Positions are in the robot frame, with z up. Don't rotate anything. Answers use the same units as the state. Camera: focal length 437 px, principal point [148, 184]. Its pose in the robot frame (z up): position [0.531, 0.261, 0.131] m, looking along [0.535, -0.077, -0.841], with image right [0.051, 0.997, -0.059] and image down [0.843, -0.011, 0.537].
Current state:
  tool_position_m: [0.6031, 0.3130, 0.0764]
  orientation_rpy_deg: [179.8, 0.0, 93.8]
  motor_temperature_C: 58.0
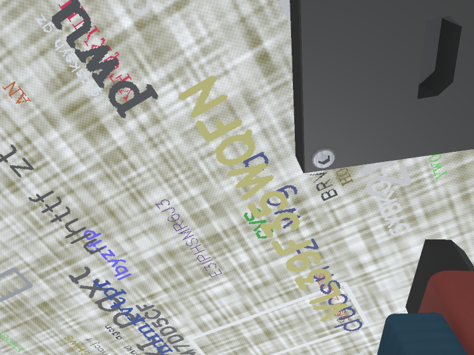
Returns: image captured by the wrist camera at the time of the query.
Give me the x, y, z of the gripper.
[0.6031, 0.3130, 0.0764]

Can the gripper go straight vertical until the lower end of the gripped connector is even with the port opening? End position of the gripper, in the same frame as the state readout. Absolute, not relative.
[0.6031, 0.3130, 0.0315]
